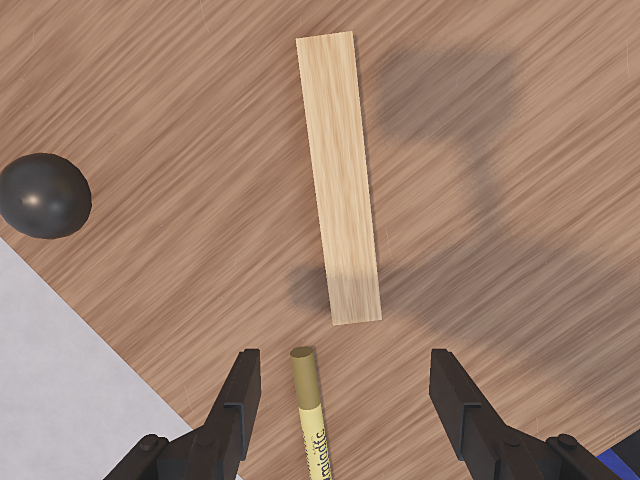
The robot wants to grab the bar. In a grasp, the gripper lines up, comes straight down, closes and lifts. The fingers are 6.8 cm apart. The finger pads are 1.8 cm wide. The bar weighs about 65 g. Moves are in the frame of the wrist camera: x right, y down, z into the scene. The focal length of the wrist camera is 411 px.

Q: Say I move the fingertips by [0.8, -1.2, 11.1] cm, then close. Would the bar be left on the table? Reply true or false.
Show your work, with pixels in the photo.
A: Open fingertips: [296, 301] and [398, 301]
Their height above the table: 0.9 cm
Way in: clear.
The fingers overlap it by 1.0 cm from their tips.
Width at the pads: 3.3 cm
Once gripped, the pads press on it head-on.
Weight: about 65 g
Center of mass: [341, 187], 7.7 cm horizontally from the middle of where it's gripped
The pads can hold that.
Answer: false
